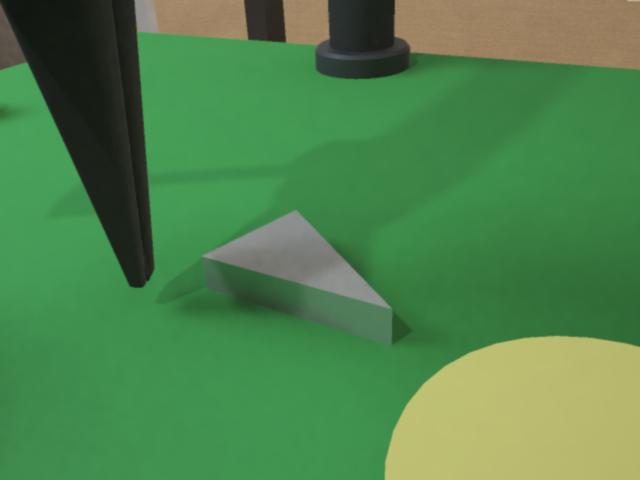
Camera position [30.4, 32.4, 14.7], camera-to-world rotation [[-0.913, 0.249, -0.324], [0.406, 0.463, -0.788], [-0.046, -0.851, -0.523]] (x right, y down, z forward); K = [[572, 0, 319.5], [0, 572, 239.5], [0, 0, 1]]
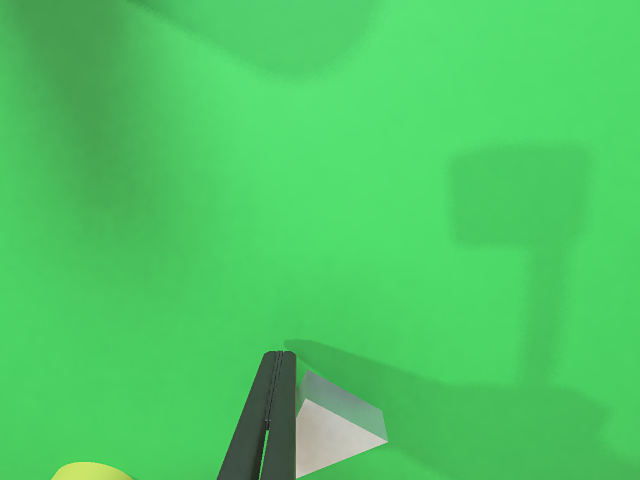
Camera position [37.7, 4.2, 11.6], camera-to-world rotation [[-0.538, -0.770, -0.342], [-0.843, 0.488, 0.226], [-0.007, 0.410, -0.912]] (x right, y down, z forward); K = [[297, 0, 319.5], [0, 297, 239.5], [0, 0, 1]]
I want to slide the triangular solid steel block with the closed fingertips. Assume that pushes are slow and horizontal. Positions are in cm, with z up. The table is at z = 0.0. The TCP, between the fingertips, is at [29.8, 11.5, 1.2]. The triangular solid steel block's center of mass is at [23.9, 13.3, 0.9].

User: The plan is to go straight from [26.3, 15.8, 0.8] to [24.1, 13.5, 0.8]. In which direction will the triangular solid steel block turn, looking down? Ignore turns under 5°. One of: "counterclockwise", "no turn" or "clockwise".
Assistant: no turn
